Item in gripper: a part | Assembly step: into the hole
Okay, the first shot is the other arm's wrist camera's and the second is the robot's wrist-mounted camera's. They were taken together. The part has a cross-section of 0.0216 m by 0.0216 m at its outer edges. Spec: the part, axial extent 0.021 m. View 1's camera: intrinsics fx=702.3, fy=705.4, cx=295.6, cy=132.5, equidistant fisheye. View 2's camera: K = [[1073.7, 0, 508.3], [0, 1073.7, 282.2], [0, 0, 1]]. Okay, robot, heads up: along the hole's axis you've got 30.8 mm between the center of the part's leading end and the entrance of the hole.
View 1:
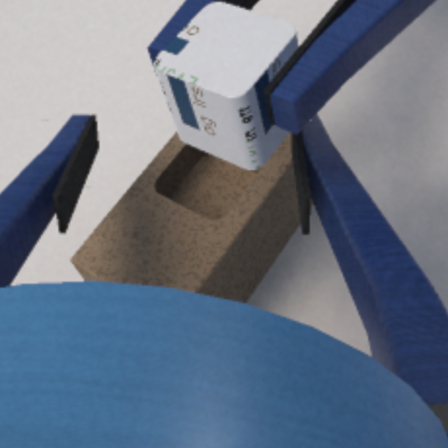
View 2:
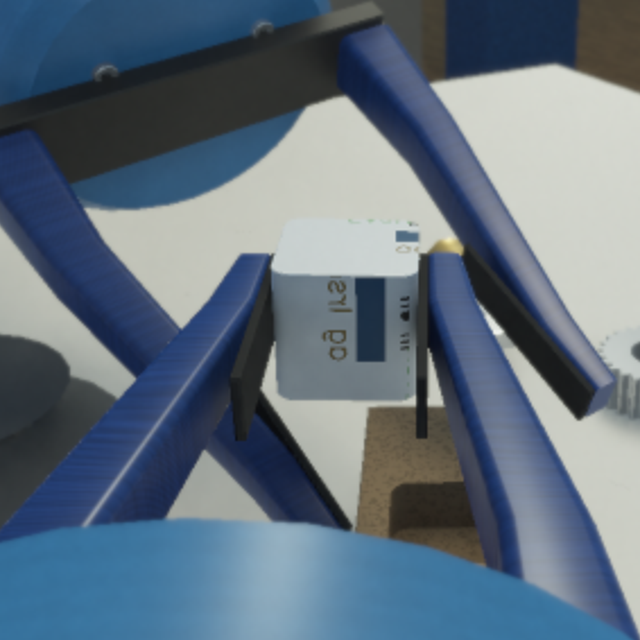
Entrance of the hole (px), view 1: [208, 173]
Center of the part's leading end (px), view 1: [243, 119]
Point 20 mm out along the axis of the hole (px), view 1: [192, 123]
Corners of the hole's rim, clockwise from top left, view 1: [199, 127], [269, 158], [219, 224], [148, 188]
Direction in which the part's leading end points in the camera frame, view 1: [0.11, 0.64, 0.76]
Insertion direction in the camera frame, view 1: [0.09, 0.63, 0.77]
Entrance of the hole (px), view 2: [453, 520]
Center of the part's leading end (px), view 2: [350, 366]
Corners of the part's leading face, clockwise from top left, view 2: [291, 333], [418, 335], [416, 402], [274, 400]
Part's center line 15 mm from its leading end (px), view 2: [349, 282]
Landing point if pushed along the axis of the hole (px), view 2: [356, 519]
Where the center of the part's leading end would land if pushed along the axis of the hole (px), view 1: [262, 201]
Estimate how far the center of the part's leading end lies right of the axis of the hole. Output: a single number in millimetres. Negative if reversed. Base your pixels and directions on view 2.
-16.9
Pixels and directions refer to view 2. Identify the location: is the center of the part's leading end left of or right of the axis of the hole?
Left
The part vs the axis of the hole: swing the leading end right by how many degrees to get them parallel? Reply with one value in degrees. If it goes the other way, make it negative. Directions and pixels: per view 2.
1
